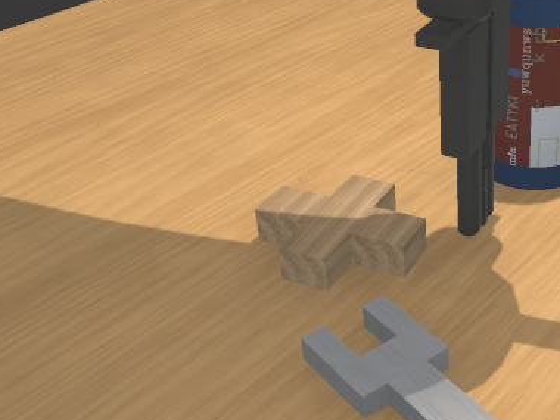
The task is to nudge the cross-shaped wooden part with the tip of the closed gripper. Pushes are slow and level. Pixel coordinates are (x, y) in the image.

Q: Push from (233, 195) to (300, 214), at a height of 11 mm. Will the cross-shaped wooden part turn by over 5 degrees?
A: No
